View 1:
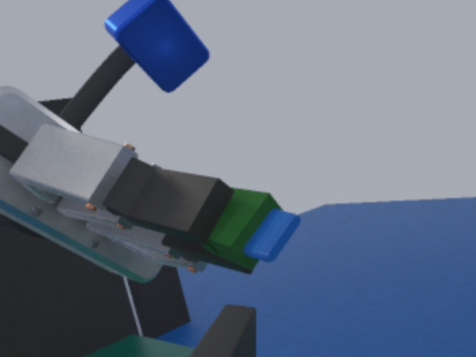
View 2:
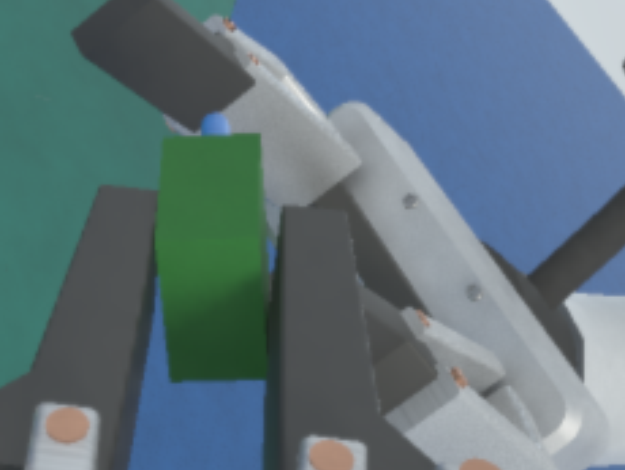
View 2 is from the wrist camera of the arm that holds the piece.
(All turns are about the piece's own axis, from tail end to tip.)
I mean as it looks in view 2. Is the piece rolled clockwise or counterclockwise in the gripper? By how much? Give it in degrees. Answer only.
Counterclockwise, 8.8 degrees
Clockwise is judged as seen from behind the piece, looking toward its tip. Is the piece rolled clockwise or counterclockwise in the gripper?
Counterclockwise
